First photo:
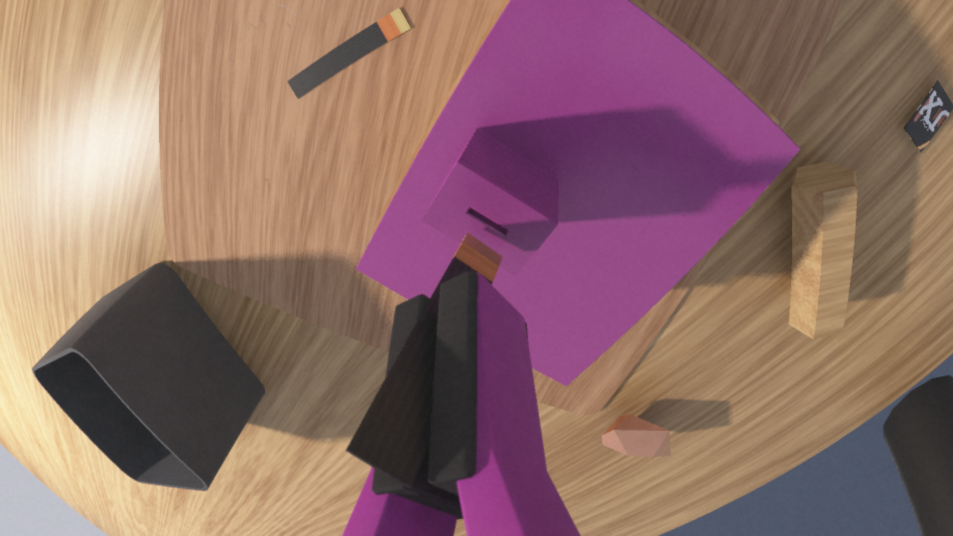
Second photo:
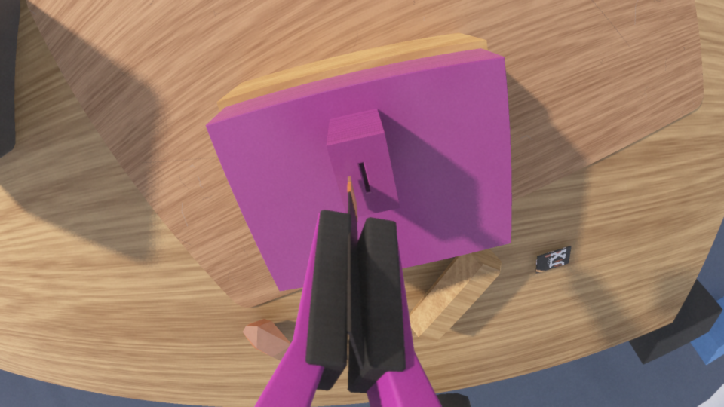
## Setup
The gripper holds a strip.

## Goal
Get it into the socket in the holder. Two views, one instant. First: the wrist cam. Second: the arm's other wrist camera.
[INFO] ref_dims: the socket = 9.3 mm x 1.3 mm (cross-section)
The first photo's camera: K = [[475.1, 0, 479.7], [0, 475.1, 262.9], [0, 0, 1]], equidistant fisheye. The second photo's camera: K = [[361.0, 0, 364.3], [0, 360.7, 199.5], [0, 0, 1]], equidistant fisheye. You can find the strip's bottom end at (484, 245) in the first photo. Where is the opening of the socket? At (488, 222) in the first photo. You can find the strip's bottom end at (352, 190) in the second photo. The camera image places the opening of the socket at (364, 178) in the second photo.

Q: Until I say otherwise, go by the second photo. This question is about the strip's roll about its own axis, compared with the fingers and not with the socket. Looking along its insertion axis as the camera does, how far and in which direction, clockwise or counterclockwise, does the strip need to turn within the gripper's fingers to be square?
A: It needs to turn 24° clockwise in the fingers.

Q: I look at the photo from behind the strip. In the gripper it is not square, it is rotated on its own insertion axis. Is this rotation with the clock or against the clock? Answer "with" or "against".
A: against

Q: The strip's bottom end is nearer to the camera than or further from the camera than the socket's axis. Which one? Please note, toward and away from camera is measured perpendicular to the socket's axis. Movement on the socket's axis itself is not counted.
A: Further

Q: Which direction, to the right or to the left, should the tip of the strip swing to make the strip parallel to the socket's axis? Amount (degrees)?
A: 0°

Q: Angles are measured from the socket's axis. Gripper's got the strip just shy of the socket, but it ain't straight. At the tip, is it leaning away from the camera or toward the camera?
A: Away

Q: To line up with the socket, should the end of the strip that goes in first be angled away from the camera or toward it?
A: toward
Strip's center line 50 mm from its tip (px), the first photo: (395, 434)
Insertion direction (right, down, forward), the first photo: [0.16, -0.54, 0.83]
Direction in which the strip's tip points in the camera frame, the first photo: [0.22, -0.49, 0.84]
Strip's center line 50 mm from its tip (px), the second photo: (355, 324)
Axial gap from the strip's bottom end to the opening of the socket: 2 mm
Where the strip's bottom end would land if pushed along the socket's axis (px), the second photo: (352, 187)
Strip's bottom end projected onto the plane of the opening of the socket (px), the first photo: (485, 240)

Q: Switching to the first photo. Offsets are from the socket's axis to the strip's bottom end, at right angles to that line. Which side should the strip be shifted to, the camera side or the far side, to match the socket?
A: The camera side, 4 mm.
